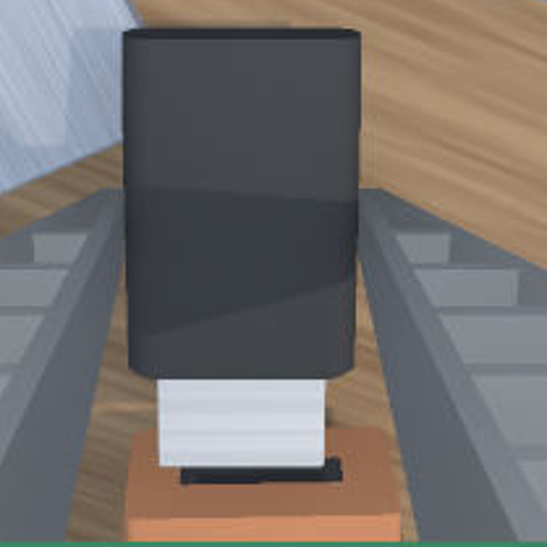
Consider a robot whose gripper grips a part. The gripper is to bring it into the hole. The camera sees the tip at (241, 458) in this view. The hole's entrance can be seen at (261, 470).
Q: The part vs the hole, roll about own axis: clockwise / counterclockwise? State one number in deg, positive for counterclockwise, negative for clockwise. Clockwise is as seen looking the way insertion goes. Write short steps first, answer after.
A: Across its tip, its midline runs from (160, 458) to (322, 458)
Matched to the hole, that would run from (160, 458) to (322, 457)
So it's rolled about 1° clockwise
So: -1

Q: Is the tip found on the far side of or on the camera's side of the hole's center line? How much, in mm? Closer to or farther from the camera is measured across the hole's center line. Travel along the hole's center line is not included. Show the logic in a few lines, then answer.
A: Tip at (241, 458), hole at (261, 470)
Gap along the axis ≈ 3.7 mm
Pushed straight in, it lands at (241, 484)
Its miss has a component of 13.1 px towards the camera
Scale that way ≈ 5.04 px/mm
Offset = 13.1 / 5.04 = 2.6 mm
So: camera's side, 2.6 mm

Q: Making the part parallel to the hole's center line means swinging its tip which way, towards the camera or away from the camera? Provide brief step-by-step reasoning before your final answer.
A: If it were straight, the part would be seen about 54° from end-on
It's seen about 62° from end-on
Its tail end leans 62 - 54 = 8° away from the camera, so its tip points towards the camera
So: away

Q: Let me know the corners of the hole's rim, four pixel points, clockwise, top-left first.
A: (180, 460), (340, 457), (343, 482), (179, 485)

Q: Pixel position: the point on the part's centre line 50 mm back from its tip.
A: (241, 43)

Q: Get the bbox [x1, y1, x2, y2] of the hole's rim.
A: [179, 457, 343, 485]

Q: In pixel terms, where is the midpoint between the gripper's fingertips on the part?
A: (241, 207)

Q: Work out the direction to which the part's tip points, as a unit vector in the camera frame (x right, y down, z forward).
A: [0.00, 0.97, 0.26]

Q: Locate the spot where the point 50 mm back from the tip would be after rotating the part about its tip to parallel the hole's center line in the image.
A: (234, 58)
